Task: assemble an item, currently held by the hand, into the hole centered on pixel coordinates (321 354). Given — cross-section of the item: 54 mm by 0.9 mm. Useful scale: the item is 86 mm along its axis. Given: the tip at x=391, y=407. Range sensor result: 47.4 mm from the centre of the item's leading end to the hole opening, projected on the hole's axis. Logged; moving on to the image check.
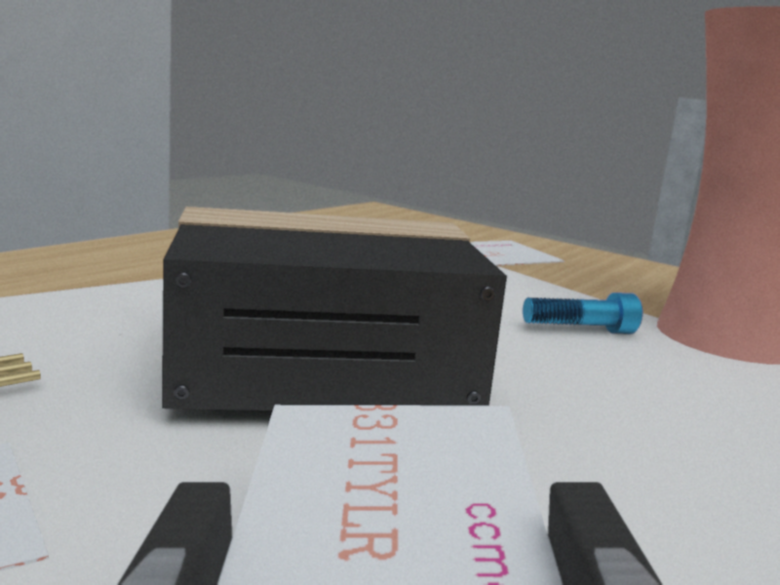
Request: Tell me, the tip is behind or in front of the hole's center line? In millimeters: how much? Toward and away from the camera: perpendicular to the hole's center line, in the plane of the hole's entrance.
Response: 1.7 mm in front

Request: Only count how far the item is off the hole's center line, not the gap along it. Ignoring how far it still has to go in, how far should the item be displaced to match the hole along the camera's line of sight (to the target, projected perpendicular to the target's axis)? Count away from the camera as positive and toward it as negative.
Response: +1.7 mm

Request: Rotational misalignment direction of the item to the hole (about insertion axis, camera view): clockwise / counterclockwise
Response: counterclockwise

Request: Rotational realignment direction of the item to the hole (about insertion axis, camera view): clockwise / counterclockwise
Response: clockwise

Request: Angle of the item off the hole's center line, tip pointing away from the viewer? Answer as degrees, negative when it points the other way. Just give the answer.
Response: -0.1
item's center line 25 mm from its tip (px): x=391, y=466
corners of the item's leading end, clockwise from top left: x=281, y=404, x=503, y=405, x=502, y=409, x=281, y=408
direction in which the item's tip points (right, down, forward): [0.01, -0.33, 0.94]
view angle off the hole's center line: 21.9 degrees
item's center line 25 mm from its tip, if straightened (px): x=411, y=461
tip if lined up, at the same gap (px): x=335, y=430
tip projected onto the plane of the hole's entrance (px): x=366, y=336
